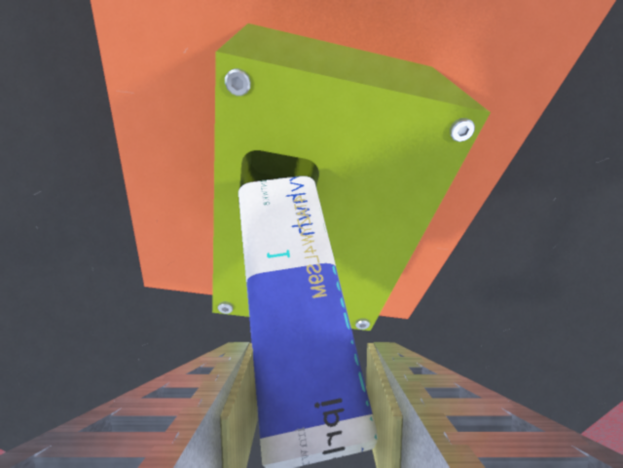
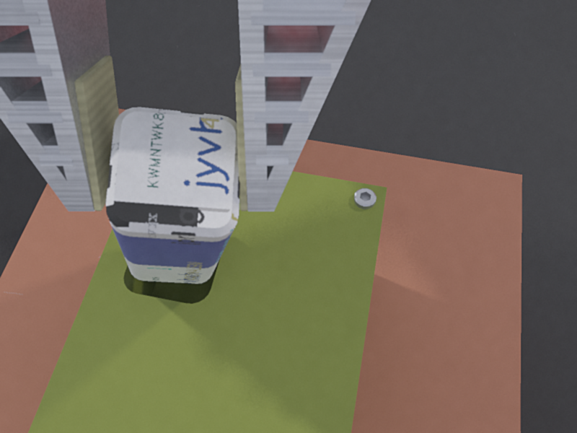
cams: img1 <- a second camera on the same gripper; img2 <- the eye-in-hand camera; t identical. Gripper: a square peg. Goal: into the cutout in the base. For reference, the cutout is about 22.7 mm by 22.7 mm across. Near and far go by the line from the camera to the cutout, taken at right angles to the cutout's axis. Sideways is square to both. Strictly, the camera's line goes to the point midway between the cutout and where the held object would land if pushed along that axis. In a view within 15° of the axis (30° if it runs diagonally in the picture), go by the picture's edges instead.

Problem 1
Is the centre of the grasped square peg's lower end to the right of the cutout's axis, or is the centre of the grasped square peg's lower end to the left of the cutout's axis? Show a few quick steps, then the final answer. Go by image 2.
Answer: Tip at (173, 242), cutout at (174, 258)
Gap along the axis ≈ 7.6 mm
Pushed straight in, it lands at (177, 256)
Its miss has a component of 3.6 px to the right
Scale that way ≈ 3.94 px/mm
Offset = 3.6 / 3.94 = 0.9 mm
So: Right
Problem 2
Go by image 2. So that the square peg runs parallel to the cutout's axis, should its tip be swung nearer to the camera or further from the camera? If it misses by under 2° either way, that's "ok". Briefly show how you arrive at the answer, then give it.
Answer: Tip at (173, 242)
50 mm back along its center line: (175, 188)
If it were straight, that would be at (132, 105)
The difference has a component of 78.9 px nearer to the camera
At about 4.43 px/mm, that's 78.9 / 4.43 = 17.8 mm
Its tail end leans asin(17.8 / 50) = 21° that way, so its tip points further from the camera
So: Nearer
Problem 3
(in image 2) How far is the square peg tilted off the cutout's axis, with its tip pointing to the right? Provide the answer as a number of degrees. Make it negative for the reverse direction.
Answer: -3
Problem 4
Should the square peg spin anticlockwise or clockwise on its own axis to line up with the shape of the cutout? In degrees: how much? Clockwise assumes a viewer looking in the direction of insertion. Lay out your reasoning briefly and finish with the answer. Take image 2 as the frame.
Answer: Across its tip, its midline runs from (136, 239) to (209, 244)
Matched to the cutout, that would run from (138, 232) to (208, 251)
So it's rolled about 12° anticlockwise
So: Clockwise, 12°
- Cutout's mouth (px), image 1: (277, 188)
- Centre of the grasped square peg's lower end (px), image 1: (278, 200)
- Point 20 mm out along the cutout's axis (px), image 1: (272, 229)
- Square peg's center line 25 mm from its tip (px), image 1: (291, 280)
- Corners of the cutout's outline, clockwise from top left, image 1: (242, 146), (322, 161), (307, 223), (237, 212)
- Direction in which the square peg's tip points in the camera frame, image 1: [-0.18, -0.83, 0.52]
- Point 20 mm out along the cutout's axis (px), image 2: (162, 218)
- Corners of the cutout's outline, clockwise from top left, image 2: (146, 214), (228, 229), (205, 307), (117, 290)
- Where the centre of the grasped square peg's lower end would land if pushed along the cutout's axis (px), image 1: (280, 186)
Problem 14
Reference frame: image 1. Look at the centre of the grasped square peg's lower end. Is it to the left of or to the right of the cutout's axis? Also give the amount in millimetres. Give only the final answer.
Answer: Right, 0.6 mm
